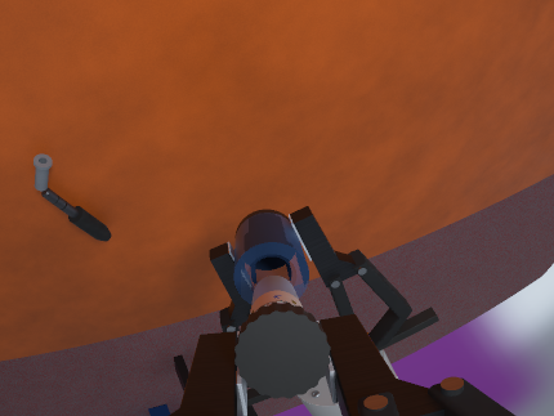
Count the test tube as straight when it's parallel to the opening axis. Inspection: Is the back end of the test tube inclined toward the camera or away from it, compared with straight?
The back end is inclined 18° toward the camera.

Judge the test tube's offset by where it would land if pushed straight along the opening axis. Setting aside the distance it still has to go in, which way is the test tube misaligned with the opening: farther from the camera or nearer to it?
Farther
